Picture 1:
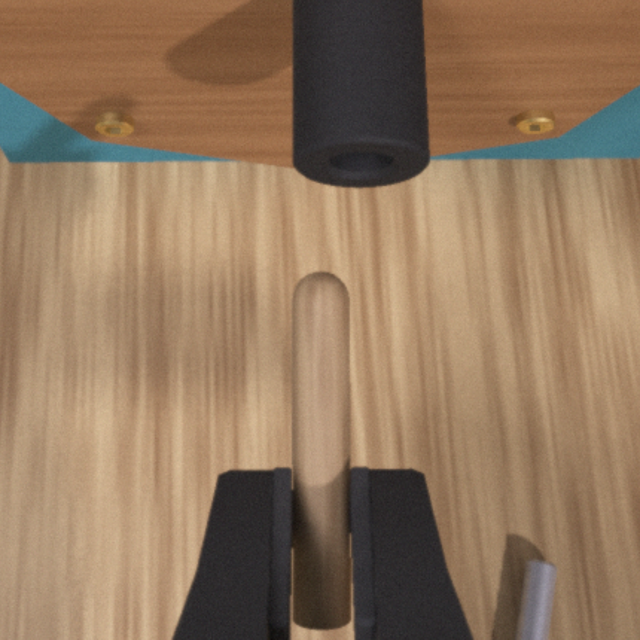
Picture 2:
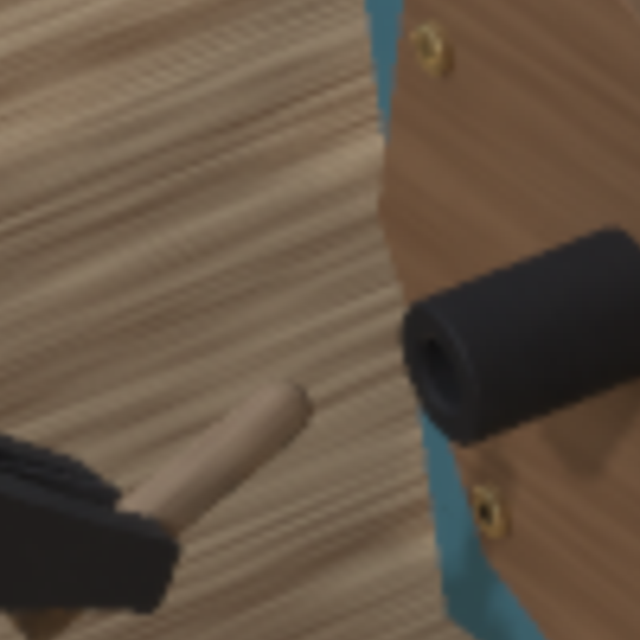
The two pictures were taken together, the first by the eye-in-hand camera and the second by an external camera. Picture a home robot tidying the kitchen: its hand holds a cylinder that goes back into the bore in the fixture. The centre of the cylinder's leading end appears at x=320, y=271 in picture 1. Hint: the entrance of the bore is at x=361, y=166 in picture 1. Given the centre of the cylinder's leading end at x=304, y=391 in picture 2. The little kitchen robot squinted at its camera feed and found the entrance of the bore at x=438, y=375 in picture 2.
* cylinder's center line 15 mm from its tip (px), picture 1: x=321, y=447
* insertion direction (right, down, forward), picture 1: [-0.01, -0.91, 0.42]
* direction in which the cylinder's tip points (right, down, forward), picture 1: [0.00, -1.00, 0.06]
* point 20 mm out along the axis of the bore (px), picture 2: x=220, y=461
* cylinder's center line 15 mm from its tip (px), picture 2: x=160, y=510
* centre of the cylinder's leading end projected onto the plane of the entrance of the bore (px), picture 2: x=413, y=348
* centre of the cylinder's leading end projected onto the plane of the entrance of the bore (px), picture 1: x=319, y=162
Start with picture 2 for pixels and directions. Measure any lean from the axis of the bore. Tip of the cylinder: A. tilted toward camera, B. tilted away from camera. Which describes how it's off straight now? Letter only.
A
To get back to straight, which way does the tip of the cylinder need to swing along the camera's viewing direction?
Away from the camera
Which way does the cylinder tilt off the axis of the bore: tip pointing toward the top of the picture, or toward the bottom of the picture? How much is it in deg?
18 degrees up
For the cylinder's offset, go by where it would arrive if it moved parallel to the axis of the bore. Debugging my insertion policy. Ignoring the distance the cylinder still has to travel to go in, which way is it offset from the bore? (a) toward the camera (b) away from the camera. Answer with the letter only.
b
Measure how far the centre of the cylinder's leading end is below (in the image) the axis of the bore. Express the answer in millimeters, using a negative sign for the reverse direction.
-2.8
